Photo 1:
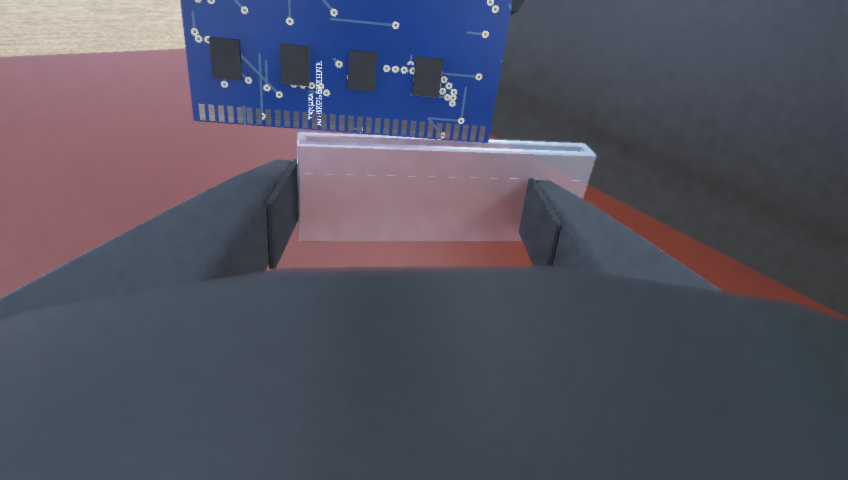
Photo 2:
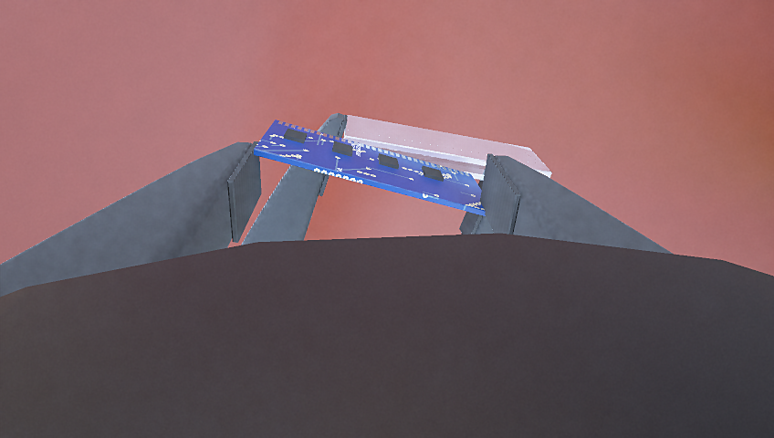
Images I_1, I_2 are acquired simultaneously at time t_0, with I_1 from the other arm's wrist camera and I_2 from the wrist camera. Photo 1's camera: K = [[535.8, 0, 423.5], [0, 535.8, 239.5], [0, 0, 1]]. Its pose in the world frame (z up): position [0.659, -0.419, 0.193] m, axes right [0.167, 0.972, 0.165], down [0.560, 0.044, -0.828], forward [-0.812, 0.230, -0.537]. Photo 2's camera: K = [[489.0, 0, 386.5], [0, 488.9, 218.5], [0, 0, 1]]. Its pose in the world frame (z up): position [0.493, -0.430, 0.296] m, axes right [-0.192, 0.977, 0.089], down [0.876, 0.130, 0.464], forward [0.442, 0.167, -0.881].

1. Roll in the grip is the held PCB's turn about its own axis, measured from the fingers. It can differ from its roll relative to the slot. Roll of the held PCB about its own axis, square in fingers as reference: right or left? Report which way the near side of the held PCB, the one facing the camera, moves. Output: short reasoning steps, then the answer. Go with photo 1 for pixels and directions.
Across its leading end, its midline runs from (200, 120) to (482, 142)
Square in the fingers, that would run from (194, 131) to (474, 131)
So it's rolled about 13° left
So: left
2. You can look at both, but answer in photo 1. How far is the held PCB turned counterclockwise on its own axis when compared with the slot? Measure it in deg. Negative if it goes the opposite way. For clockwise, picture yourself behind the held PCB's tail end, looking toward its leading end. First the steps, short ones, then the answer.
Across its leading end, its midline runs from (200, 120) to (482, 142)
Matched to the slot, that would run from (197, 125) to (479, 137)
So it's rolled about 6° clockwise
So: -6
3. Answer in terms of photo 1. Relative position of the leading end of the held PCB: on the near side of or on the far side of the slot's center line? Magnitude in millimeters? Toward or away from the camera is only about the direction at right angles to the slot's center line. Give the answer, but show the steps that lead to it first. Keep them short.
Photo 1: leading end at (345, 131), slot at (452, 143)
Photo 2: leading end at (375, 149), slot at (448, 164)
Let g be the gap along the axis, d the offset away from photo 1's camera, and s the offset to the right in photo 1
s ≈ -24.8 mm
In photo 1 it looks -0.9 mm out along the axis: 0.92 g + 0.38 d + 0.04 s = -0.9
In photo 2 it looks -13.7 mm out along the axis: 0.39 g - 0.65 d + 0.65 s = -13.7
Solving: g = 1.3 mm, d = -2.9 mm
So: 2.9 mm to the near side
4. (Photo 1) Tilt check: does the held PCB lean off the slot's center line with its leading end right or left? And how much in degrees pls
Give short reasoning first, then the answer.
Leading end at (345, 131)
20 mm back along its center line: (348, 39)
If it were straight, that would be at (348, 40)
The difference has a component of 0.8 px left
At about 4.86 px/mm, that's 0.8 / 4.86 = 0.2 mm
Its tail end leans asin(0.2 / 20) = 1° that way, so its leading end points right
So: 1 degree right
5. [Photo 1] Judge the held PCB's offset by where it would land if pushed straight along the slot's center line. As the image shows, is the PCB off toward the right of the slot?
No
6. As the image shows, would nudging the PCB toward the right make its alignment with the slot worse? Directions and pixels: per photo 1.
No
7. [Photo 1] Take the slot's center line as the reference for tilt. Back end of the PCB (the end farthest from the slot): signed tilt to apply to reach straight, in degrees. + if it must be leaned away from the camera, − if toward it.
-4°
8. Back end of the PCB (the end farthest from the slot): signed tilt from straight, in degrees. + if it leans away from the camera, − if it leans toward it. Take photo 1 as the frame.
4°
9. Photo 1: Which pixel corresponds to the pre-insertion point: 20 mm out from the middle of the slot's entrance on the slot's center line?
(465, 57)
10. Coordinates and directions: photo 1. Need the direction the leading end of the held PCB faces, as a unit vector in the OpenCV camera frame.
[-0.10, 0.86, 0.49]
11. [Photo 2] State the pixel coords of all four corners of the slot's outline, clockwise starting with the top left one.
(349, 142), (545, 176), (542, 185), (348, 151)
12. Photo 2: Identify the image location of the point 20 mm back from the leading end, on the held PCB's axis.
(377, 168)
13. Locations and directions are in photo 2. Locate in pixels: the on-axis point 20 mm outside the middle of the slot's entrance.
(458, 188)
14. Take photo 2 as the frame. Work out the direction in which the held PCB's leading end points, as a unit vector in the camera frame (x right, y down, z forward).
[-0.05, -0.40, 0.91]
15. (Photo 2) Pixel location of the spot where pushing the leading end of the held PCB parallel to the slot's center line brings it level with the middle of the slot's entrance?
(375, 148)
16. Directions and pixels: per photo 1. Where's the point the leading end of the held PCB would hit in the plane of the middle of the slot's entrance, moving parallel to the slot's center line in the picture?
(345, 137)
